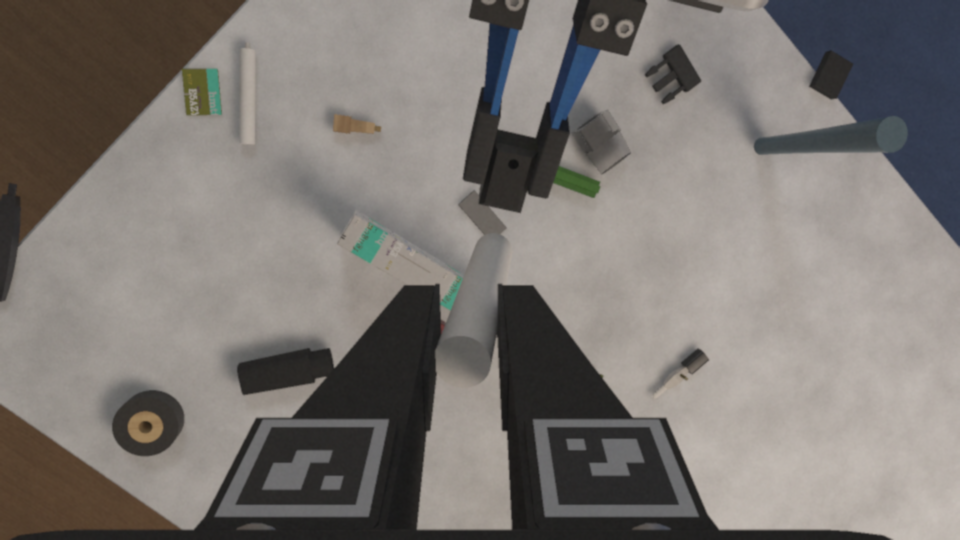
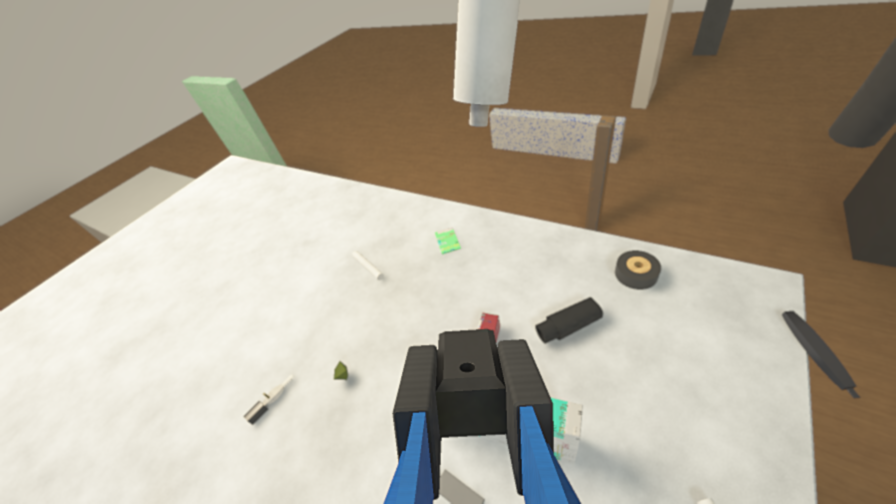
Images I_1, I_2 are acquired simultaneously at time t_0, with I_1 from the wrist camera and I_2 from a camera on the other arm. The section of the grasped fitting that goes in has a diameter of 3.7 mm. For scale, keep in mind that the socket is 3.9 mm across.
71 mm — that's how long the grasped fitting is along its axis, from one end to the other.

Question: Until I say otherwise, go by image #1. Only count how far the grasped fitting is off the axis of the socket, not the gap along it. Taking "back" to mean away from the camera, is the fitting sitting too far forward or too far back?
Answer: too far back

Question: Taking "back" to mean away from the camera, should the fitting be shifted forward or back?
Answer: forward

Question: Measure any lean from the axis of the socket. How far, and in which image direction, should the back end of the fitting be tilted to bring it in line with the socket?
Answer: 4.0° to the right

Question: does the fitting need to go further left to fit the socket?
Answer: no

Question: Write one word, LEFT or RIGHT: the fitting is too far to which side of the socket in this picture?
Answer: LEFT

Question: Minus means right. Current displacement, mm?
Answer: 6.0 mm

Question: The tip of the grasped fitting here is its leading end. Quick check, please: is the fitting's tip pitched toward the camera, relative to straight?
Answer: No
